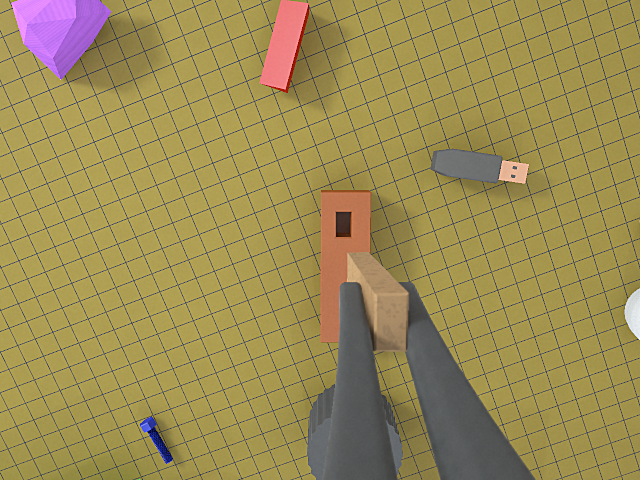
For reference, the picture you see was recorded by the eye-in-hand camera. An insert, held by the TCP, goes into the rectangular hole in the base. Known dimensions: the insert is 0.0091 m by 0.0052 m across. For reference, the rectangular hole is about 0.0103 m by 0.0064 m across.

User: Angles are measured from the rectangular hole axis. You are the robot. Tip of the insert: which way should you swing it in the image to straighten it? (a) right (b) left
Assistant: a

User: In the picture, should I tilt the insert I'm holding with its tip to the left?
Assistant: No

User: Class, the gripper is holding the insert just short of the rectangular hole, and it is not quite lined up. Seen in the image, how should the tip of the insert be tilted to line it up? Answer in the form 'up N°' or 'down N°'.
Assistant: up 3°
